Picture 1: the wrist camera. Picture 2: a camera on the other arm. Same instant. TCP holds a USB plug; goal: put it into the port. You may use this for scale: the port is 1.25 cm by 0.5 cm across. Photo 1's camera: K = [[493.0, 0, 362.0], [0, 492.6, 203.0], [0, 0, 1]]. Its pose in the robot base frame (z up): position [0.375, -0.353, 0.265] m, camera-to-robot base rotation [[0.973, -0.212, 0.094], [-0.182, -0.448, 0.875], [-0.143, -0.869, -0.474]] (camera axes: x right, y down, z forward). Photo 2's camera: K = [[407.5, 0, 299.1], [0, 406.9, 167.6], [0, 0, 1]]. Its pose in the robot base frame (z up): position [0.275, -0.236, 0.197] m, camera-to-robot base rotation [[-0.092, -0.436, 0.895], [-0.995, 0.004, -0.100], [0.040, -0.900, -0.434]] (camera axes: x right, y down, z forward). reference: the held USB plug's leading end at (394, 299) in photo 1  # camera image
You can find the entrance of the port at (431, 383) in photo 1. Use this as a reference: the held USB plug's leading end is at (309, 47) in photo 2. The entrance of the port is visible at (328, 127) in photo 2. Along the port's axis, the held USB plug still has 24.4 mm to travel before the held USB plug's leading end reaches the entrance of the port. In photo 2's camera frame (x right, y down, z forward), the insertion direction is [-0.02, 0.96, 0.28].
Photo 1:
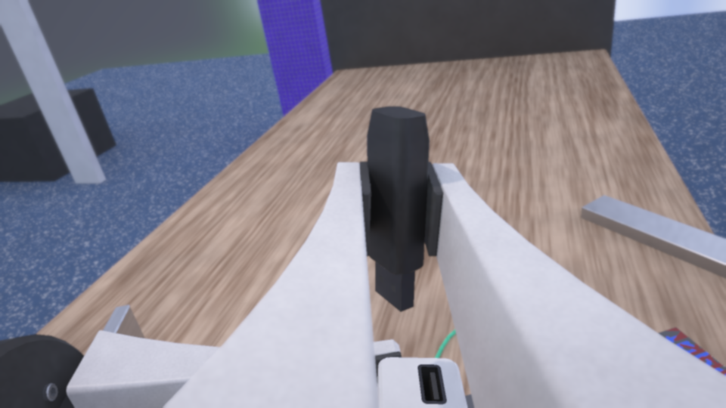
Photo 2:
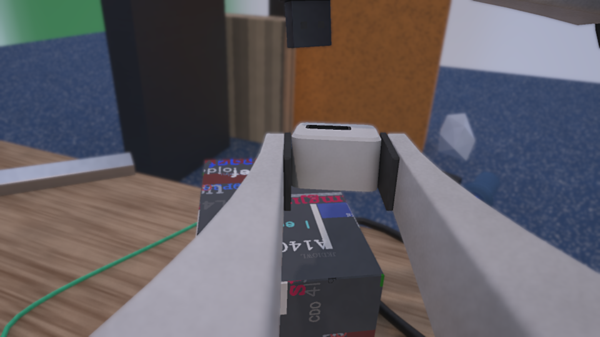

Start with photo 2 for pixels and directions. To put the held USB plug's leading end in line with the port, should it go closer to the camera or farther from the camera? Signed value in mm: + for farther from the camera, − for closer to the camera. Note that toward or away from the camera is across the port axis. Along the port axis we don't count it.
11.2
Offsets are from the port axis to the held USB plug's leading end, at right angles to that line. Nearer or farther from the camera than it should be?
nearer
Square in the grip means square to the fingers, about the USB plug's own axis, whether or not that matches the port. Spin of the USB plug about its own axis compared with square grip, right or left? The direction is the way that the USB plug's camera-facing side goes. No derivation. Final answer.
right
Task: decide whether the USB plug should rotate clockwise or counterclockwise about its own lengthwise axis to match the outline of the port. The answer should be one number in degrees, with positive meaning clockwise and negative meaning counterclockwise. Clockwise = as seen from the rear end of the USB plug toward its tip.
33
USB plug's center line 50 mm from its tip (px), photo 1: (398, 115)
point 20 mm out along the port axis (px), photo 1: (438, 328)
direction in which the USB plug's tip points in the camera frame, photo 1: [0.01, 0.92, 0.39]
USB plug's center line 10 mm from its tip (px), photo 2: (307, 8)
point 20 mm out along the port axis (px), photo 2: (331, 62)
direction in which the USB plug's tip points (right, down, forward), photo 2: [0.05, 0.95, 0.30]
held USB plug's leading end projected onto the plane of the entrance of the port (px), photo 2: (307, 133)
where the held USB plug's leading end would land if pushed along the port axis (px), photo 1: (389, 366)
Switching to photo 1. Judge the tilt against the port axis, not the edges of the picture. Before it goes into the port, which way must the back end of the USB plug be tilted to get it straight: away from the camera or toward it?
The back end must be tilted 4° toward the camera.
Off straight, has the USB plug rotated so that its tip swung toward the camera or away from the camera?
Toward the camera
